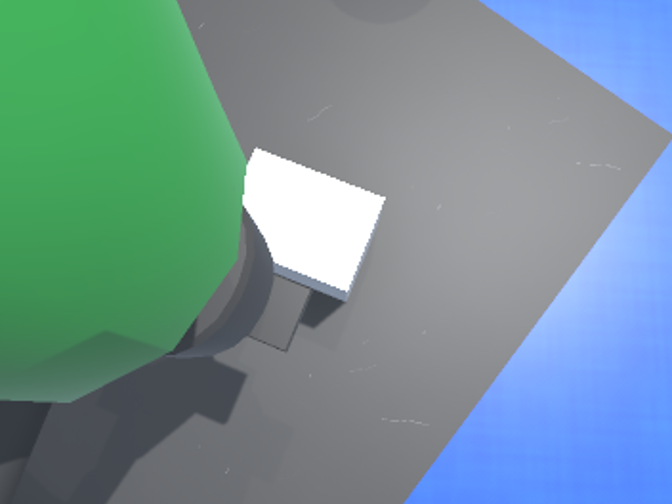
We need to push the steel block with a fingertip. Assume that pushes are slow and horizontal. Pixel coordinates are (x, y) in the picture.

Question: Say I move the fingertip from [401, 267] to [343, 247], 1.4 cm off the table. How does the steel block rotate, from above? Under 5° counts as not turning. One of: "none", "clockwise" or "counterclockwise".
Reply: none
